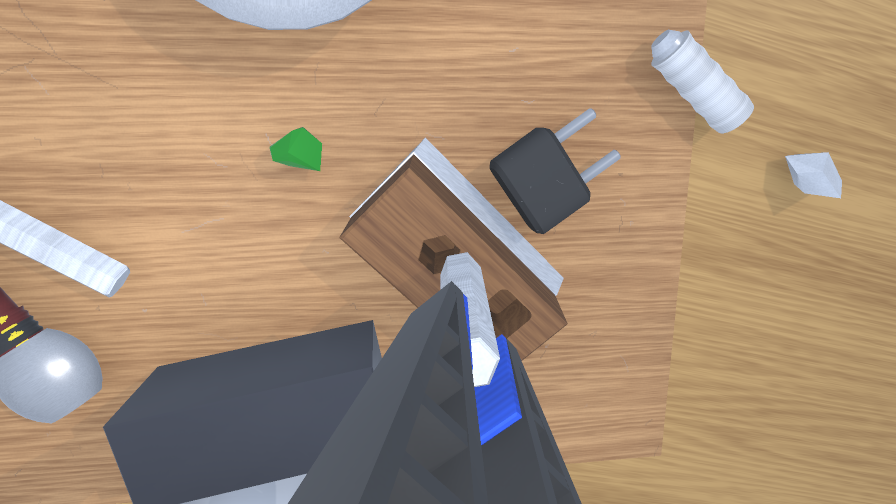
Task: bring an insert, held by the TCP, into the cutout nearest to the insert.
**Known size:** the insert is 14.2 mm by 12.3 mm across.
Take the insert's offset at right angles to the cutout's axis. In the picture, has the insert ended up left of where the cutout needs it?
No

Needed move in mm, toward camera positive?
4.9 mm

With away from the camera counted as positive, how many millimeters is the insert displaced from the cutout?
4.9 mm

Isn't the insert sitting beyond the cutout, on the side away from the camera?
Yes

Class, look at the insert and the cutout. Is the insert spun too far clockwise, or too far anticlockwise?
clockwise

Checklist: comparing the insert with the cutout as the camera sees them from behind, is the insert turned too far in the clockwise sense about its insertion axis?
Yes

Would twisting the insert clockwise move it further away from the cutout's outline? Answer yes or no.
Yes

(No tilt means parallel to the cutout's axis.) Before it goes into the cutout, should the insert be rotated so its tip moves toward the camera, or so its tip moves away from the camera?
It should be rotated so its tip moves toward the camera.

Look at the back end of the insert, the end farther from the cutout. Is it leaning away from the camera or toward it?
Toward it
